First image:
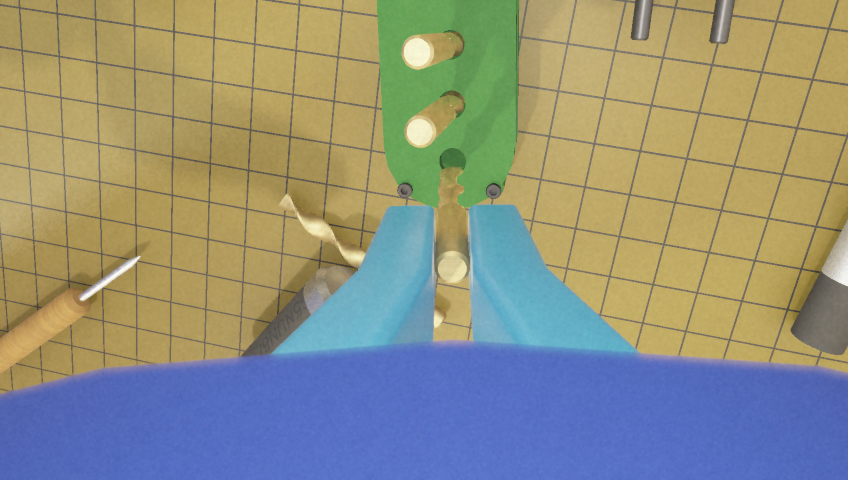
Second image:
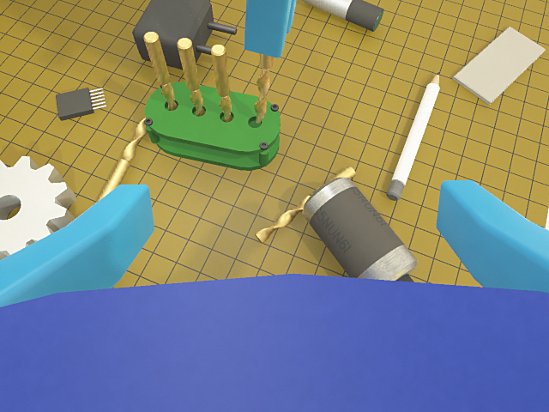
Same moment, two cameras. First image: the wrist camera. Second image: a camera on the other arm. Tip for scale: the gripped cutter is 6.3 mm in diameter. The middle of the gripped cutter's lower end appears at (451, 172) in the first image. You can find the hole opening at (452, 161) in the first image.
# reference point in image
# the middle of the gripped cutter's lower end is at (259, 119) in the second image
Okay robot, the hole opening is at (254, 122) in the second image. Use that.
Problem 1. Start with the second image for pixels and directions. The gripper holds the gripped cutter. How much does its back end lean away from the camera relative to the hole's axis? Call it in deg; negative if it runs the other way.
6
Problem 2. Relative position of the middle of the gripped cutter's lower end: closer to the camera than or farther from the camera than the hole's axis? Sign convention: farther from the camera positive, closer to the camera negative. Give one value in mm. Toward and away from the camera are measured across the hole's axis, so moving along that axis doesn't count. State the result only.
-0.6
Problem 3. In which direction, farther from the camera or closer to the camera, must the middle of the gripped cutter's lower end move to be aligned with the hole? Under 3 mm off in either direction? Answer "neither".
neither
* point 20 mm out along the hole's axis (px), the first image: (441, 177)
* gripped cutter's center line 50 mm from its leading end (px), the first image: (451, 242)
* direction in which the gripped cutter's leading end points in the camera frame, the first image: [0.03, -0.37, 0.93]
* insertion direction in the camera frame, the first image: [0.17, -0.30, 0.94]
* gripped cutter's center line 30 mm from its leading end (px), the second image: (264, 73)
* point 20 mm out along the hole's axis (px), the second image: (254, 97)
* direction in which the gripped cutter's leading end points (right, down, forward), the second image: [-0.11, 0.52, 0.84]
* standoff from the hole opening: 3.4 mm
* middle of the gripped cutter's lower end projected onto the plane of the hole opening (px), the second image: (259, 123)
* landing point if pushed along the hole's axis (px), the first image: (452, 169)
